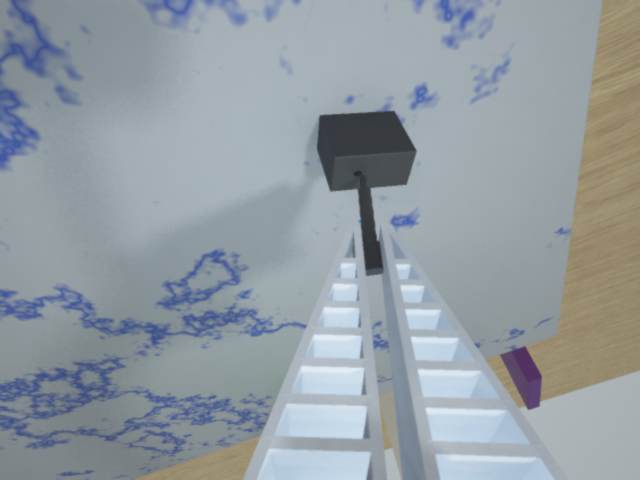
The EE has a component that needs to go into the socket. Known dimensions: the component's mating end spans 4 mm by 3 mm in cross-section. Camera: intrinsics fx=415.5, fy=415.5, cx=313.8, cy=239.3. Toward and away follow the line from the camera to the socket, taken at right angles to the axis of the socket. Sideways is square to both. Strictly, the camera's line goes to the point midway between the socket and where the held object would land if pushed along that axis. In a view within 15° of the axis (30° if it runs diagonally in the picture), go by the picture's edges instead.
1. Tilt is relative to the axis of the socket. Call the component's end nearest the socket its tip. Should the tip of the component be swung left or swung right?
It should be swung left.
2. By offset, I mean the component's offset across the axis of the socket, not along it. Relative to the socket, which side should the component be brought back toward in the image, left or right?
Left
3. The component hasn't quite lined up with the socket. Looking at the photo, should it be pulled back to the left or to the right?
It should be pulled back to the left.
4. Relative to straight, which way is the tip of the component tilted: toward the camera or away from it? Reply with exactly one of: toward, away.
away
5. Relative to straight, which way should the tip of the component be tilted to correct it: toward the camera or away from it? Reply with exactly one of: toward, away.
toward
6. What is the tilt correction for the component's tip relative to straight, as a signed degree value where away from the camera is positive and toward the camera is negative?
-14.0°
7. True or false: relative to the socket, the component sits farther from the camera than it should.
True
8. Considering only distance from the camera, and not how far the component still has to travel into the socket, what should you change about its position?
Move it closer to the camera
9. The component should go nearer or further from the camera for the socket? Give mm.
Nearer, 2.4 mm.
